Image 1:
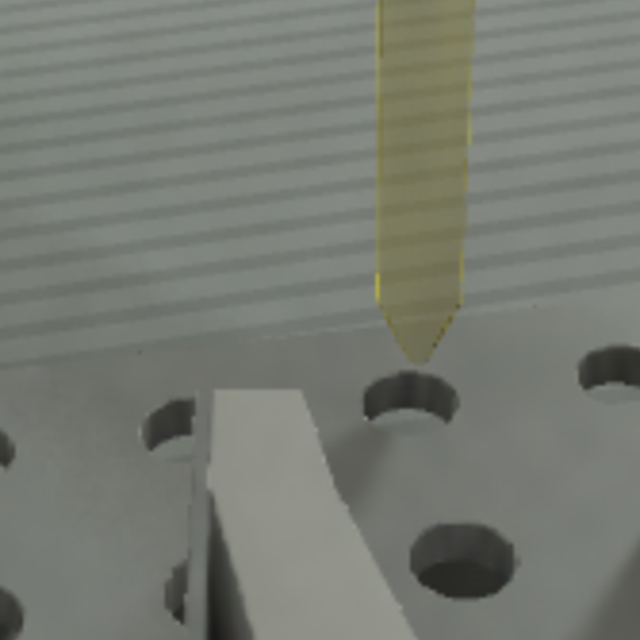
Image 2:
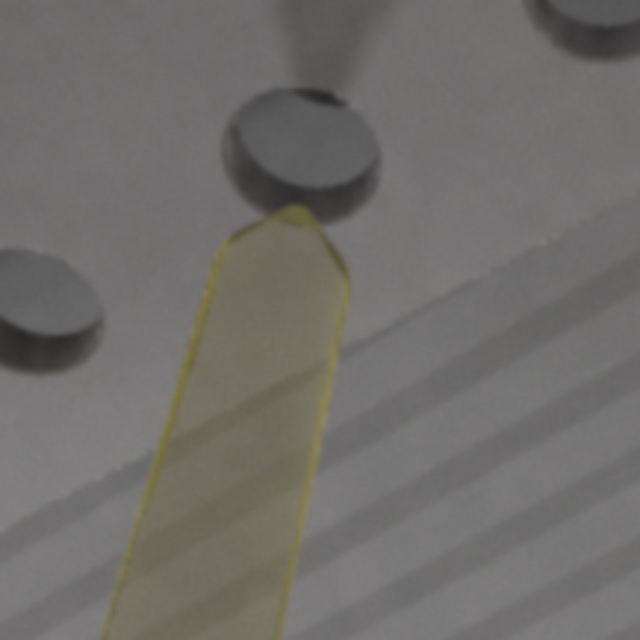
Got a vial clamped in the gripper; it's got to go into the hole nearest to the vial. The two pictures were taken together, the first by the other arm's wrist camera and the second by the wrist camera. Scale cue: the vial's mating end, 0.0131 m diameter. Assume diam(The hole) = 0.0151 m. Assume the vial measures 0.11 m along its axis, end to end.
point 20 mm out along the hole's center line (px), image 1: (411, 300)
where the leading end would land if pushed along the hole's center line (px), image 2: (304, 189)
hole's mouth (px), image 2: (302, 157)
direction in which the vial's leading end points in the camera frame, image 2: [0.01, -0.61, 0.79]
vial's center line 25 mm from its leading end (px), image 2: (262, 357)
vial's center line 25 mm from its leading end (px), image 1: (420, 226)
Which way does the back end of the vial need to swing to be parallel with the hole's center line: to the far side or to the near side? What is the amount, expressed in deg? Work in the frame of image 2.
0 degrees
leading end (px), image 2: (296, 219)
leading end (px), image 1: (417, 358)
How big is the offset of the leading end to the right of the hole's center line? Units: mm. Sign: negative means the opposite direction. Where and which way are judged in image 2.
1.0
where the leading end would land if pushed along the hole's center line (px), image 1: (416, 389)
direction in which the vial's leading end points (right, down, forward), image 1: [0.05, 0.80, 0.59]
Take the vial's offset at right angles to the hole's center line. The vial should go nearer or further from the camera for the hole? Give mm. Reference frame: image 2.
Nearer, 3.4 mm.
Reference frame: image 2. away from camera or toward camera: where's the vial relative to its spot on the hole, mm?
away from camera, 3.4 mm
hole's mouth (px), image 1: (409, 402)
